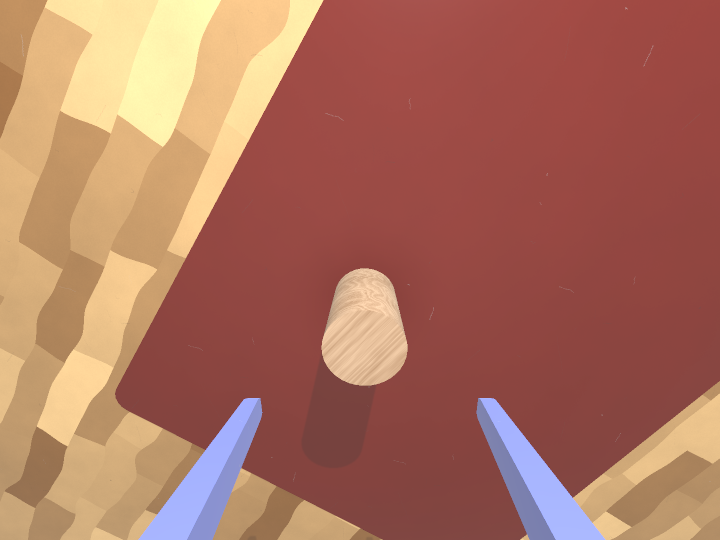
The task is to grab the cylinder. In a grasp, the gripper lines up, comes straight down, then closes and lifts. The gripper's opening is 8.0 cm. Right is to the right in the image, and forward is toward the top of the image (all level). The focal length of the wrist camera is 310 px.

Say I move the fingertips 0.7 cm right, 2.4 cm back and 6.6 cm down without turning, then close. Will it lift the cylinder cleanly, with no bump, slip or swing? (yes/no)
no
